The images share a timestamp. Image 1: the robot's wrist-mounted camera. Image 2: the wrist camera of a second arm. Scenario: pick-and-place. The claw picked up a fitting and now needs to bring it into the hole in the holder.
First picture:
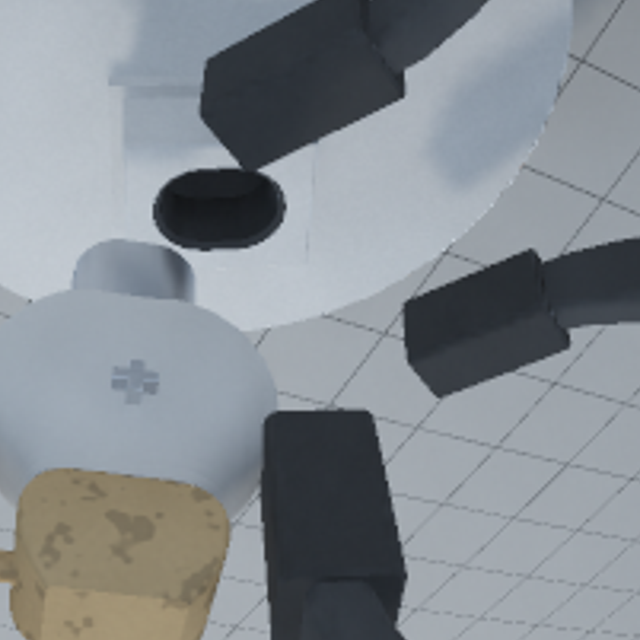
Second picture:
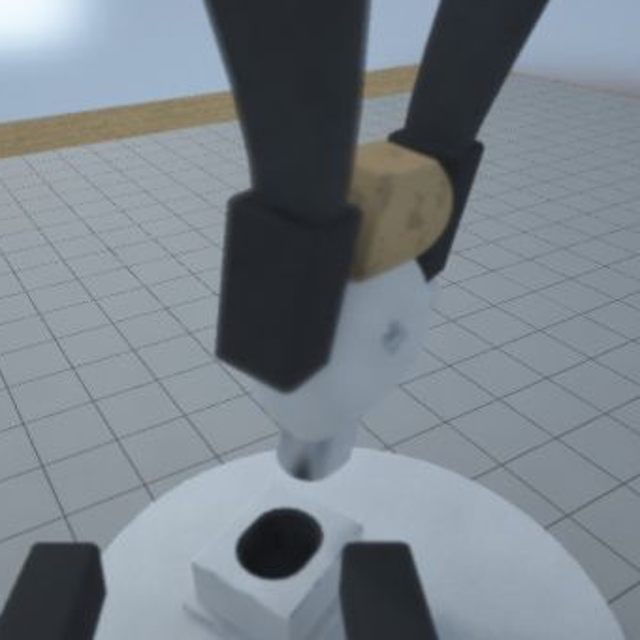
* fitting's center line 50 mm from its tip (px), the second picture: (377, 185)
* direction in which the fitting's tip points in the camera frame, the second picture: [-0.12, 0.75, 0.65]
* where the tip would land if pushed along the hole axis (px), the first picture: (133, 215)
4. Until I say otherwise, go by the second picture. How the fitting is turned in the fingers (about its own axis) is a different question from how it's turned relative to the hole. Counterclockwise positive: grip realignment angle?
+9°
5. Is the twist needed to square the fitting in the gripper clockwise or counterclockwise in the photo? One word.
counterclockwise
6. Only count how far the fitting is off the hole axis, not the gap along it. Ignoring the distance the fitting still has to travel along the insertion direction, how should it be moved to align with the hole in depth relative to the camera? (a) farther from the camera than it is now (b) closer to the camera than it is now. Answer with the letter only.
b
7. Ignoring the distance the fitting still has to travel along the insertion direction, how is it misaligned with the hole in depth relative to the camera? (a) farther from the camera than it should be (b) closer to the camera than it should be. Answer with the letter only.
a
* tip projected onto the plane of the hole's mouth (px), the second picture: (311, 503)
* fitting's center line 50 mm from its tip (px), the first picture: (114, 595)
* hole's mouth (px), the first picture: (219, 210)
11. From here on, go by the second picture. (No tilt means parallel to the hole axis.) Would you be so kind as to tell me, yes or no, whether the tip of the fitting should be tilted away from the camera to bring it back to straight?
No
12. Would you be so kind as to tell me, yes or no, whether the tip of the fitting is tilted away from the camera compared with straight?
Yes
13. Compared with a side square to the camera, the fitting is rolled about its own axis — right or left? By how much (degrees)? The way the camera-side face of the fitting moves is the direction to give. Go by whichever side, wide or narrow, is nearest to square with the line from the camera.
left, 33°
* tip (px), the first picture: (134, 277)
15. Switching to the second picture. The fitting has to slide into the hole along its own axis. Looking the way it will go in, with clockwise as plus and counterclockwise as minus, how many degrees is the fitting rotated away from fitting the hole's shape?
+9°
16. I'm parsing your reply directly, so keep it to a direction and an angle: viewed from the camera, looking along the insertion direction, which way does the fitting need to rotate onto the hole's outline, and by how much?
counterclockwise 9°
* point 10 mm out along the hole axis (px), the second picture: (279, 503)
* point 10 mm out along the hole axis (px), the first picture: (225, 258)
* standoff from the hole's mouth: 13 mm
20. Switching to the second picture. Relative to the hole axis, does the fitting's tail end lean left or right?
right
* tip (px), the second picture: (313, 455)
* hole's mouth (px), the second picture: (279, 541)
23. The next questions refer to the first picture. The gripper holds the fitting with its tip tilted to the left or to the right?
The tip is tilted to the right.
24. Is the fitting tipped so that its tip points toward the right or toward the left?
Its tip points toward the right.
